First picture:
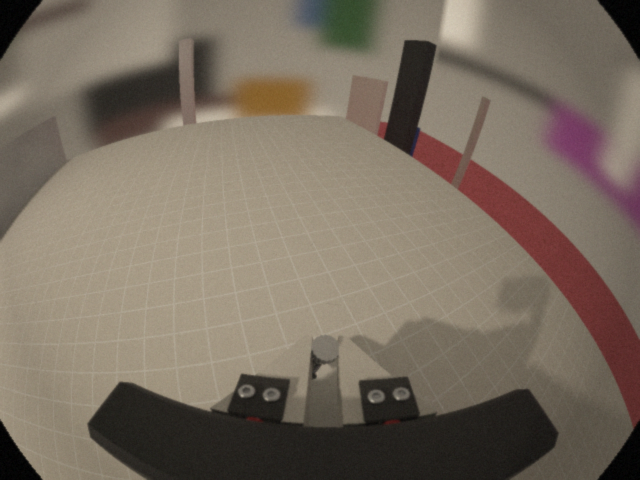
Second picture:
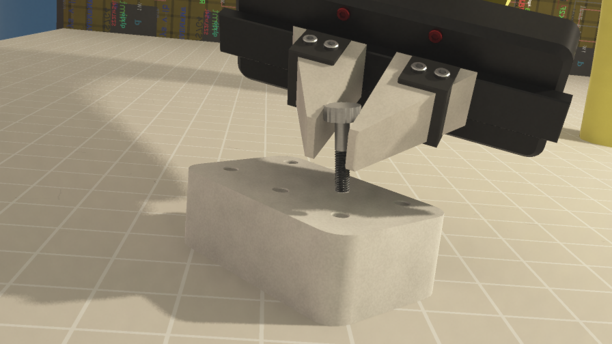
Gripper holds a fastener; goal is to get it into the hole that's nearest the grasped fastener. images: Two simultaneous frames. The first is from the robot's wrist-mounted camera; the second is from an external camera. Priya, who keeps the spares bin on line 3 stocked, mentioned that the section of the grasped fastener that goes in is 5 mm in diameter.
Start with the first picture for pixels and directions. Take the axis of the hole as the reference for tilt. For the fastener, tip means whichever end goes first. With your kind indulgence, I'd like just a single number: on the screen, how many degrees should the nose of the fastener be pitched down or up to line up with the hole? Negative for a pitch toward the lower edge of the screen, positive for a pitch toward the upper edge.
+3°
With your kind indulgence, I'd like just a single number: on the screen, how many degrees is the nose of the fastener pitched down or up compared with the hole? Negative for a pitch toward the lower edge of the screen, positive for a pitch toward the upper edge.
-3°
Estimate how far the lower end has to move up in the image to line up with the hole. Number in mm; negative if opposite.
-1.2
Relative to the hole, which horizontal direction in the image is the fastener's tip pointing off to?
Left
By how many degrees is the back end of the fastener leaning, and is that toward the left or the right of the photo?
6°, toward the right.
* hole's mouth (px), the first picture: (312, 374)
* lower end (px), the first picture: (313, 368)
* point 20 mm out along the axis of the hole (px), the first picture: (315, 364)
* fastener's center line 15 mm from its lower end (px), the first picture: (319, 358)
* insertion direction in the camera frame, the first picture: [-0.11, 0.74, 0.67]
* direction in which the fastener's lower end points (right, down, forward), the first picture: [-0.21, 0.76, 0.62]
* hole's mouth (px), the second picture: (340, 214)
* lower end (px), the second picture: (342, 191)
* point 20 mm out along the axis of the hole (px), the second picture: (346, 156)
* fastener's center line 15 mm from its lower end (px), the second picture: (342, 146)
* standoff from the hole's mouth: 8.5 mm
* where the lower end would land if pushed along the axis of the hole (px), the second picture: (339, 215)
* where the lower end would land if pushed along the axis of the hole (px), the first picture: (312, 372)
